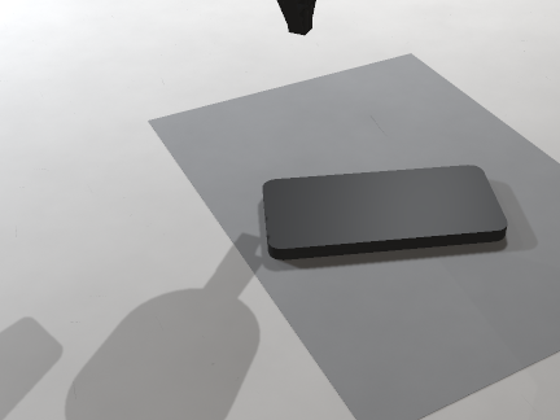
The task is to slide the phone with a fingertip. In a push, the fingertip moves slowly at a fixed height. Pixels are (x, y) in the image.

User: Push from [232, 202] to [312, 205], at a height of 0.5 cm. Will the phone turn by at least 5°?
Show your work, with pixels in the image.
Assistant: In the image, it goes mostly right.
The center of mass is at [381, 209].
The push's line passes through the center of mass.
Pushing right, through the center of mass, slides it with almost no turn.
Answer: No
